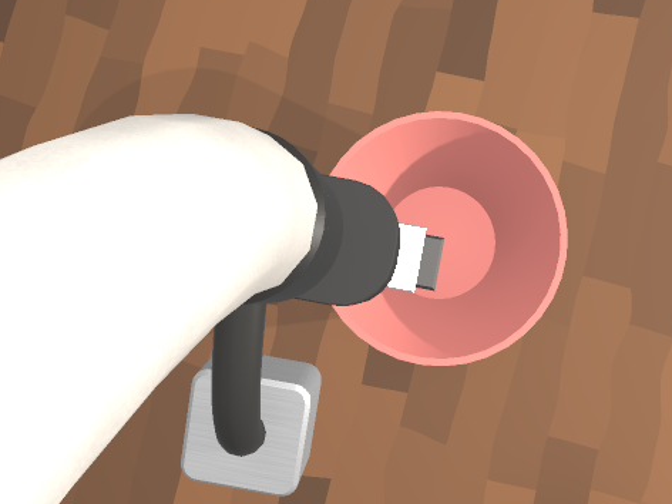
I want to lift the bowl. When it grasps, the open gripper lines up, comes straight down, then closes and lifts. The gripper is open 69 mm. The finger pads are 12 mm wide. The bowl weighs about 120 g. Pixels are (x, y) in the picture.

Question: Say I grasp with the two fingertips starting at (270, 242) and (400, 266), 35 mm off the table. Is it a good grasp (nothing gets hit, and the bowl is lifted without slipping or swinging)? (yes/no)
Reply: no
